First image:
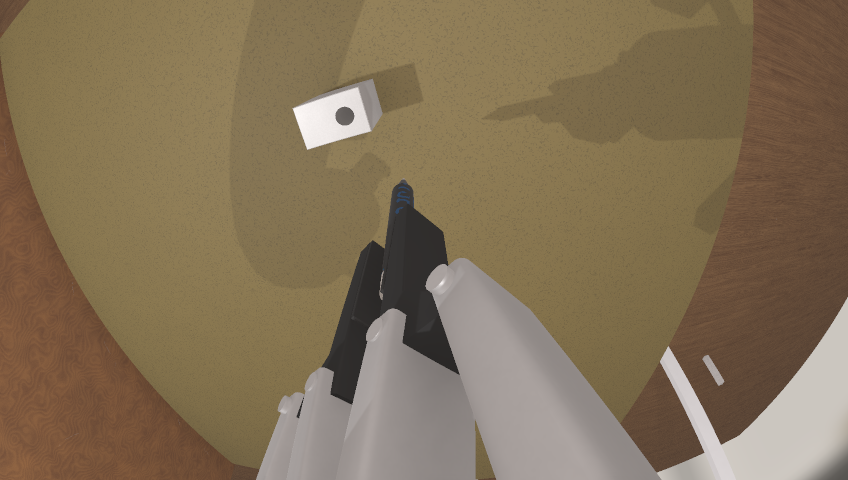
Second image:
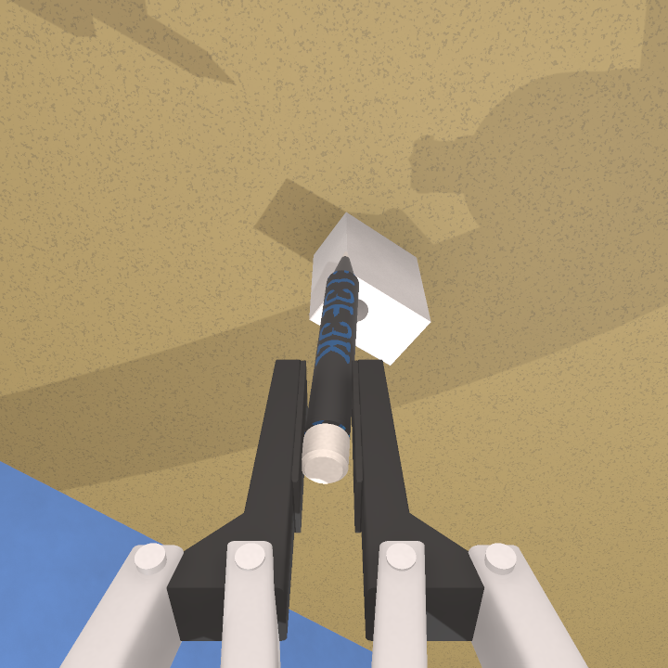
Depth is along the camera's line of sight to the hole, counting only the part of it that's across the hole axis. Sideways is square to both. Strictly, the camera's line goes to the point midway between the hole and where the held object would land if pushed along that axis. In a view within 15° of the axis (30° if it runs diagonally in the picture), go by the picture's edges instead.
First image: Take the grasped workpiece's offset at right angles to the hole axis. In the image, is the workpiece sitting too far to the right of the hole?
Yes
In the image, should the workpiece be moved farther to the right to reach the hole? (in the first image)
No
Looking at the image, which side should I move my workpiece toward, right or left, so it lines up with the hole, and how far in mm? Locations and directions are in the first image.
Left, 43.2 mm
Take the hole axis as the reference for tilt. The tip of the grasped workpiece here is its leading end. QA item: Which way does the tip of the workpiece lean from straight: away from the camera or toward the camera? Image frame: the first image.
The tip leans 3.3° away from the camera.
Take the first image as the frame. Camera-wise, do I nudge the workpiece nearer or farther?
nearer
